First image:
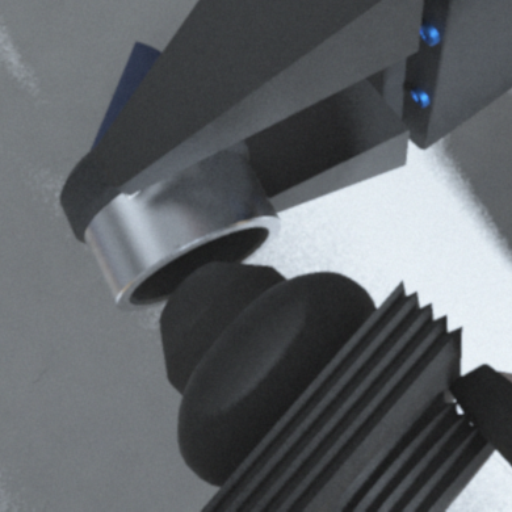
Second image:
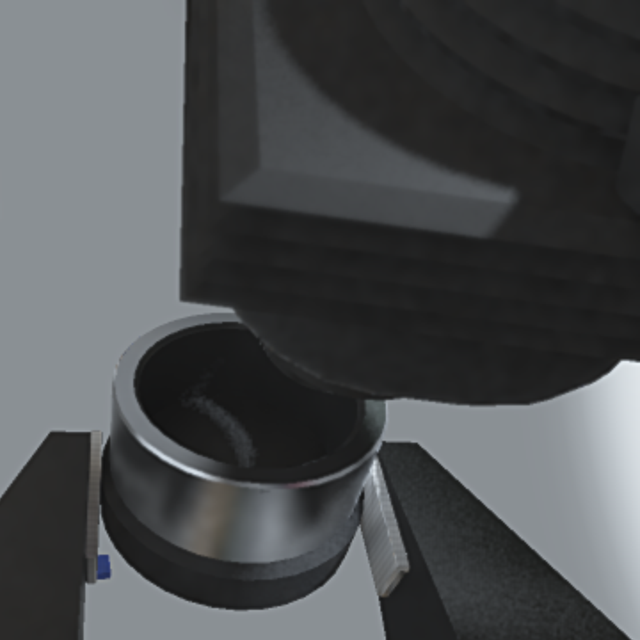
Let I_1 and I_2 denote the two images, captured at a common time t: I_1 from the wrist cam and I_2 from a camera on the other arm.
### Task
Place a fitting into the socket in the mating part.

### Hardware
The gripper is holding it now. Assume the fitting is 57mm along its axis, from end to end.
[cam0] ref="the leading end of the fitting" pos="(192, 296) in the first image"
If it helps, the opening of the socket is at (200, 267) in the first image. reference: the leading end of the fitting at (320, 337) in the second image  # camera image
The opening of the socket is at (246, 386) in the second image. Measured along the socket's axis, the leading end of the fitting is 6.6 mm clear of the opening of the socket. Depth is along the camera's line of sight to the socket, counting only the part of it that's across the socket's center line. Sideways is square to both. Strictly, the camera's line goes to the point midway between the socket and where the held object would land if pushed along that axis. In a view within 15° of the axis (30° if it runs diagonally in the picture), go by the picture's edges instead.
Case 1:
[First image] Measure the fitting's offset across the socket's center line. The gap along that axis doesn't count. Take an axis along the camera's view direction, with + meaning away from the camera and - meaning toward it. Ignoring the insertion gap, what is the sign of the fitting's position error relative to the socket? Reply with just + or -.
-
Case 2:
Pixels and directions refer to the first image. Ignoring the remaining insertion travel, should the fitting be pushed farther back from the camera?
Yes.
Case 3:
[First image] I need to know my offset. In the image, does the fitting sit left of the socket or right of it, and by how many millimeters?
Left of it, 4.1 mm
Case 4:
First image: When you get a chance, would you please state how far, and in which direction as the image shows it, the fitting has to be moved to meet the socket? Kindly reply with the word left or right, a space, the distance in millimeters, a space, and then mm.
right 4.1 mm
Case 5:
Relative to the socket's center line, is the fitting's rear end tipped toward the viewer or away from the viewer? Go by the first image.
Toward
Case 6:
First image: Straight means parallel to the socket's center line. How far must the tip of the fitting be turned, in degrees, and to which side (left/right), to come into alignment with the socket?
19 degrees, right
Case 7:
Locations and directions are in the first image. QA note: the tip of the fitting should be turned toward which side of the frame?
Right
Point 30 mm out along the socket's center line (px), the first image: (268, 400)
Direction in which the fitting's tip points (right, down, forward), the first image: [-0.68, -0.57, 0.47]
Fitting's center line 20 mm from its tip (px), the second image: (396, 239)
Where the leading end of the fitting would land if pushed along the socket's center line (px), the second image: (309, 375)
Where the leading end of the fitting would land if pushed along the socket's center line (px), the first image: (177, 267)
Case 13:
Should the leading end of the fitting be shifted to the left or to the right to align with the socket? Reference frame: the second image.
Left
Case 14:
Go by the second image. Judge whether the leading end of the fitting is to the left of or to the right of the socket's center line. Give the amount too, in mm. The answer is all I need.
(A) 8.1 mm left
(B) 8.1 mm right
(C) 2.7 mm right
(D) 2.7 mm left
B
